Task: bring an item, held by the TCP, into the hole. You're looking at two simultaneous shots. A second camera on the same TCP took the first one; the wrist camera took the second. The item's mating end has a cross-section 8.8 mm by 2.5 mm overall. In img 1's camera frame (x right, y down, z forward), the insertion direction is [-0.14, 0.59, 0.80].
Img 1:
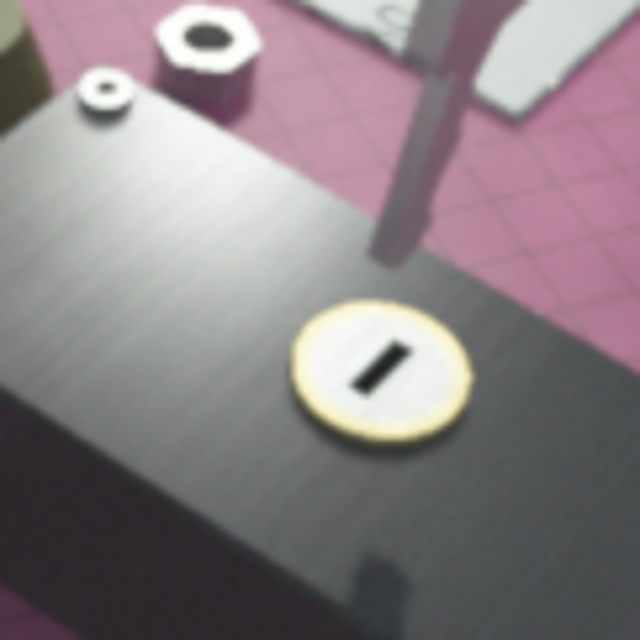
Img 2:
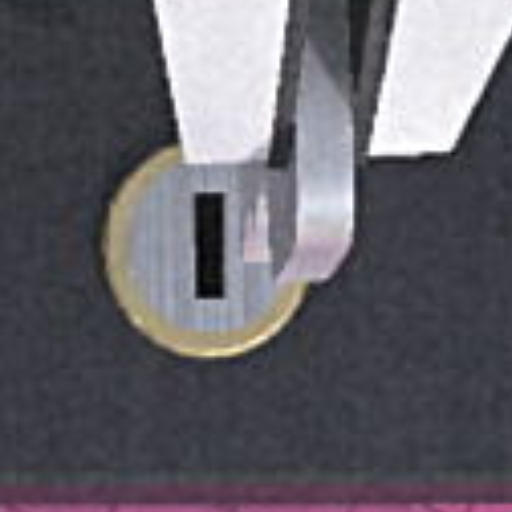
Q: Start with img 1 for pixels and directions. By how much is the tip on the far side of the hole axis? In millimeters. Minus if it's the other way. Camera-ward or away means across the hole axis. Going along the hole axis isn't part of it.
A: 0
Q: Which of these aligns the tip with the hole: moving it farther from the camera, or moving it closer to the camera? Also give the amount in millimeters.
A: 0 mm
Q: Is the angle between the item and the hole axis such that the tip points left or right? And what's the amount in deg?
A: 5 deg left
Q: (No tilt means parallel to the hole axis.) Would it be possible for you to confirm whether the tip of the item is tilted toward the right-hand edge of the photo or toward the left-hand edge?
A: It is tilted toward the left-hand edge.
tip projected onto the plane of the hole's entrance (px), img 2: (222, 244)
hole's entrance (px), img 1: (381, 368)
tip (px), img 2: (253, 212)
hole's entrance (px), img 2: (209, 246)
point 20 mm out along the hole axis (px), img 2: (248, 205)
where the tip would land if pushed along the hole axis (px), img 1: (371, 363)
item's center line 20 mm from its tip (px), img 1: (442, 116)
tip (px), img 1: (394, 257)
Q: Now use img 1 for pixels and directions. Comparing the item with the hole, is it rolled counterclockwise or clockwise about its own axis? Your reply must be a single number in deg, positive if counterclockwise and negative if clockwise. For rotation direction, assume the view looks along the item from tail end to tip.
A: 2
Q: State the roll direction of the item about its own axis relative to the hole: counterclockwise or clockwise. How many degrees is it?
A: 2 deg counterclockwise
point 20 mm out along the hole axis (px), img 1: (410, 232)
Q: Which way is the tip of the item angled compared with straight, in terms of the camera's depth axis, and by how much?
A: Away from the camera, 3°
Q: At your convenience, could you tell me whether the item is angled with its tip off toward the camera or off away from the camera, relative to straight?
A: Away
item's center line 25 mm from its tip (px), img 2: (281, 150)
